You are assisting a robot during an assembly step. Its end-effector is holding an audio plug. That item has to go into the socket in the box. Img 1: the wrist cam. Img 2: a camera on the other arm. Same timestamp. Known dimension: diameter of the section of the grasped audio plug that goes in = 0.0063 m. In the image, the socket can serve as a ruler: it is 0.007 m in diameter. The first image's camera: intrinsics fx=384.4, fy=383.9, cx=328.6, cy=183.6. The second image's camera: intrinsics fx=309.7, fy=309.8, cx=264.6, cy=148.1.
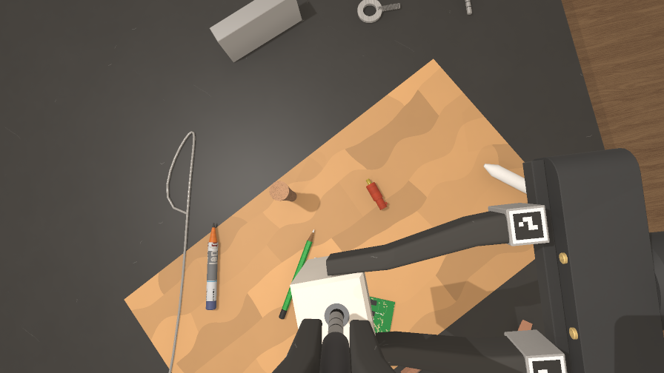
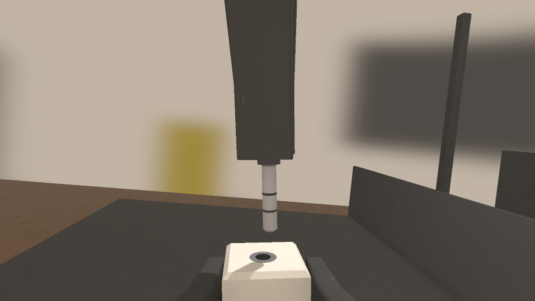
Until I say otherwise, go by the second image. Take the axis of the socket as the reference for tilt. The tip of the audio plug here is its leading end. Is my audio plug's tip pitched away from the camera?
Yes.
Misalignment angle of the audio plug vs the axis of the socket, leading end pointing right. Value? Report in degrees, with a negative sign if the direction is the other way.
1
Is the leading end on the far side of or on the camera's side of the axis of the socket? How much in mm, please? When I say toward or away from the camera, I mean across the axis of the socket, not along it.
0.5 mm to the camera's side
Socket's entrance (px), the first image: (336, 315)
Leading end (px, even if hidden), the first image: (336, 317)
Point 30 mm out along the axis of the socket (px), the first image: (333, 339)
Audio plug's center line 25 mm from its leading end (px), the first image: (335, 339)
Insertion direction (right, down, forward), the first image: [0.07, 0.02, 1.00]
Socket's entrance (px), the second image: (263, 257)
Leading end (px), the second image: (270, 230)
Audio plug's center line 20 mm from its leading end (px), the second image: (269, 186)
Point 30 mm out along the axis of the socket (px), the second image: (263, 190)
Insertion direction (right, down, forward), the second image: [0.00, 1.00, 0.05]
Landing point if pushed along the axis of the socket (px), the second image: (270, 257)
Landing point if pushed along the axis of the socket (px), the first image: (337, 309)
